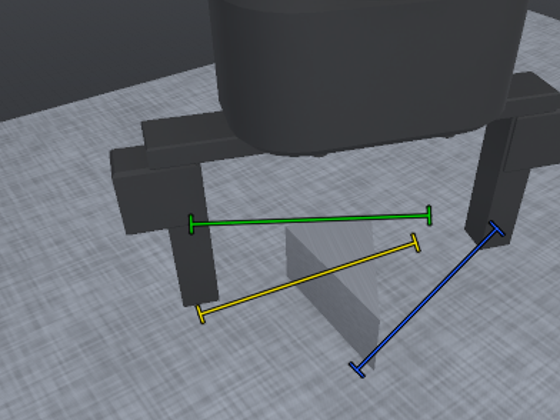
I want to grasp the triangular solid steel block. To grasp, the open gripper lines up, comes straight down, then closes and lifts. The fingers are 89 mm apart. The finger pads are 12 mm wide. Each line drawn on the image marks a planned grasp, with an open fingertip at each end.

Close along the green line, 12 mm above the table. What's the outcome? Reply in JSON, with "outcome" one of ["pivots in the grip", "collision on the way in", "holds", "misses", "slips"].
{"outcome": "misses"}
